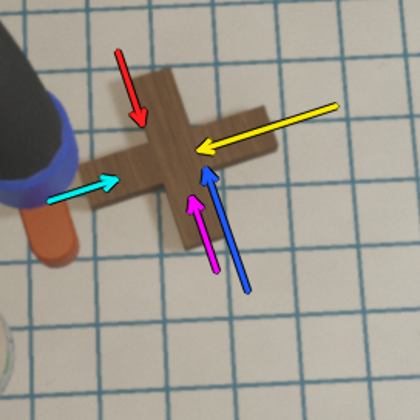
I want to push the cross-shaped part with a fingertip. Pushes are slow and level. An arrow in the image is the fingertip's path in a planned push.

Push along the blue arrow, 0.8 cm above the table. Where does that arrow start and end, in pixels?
From (247, 291) to (205, 169)

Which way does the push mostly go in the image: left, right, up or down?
up

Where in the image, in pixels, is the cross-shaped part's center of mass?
(177, 158)

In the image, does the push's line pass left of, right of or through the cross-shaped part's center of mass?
Right of it

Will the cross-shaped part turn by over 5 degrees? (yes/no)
yes
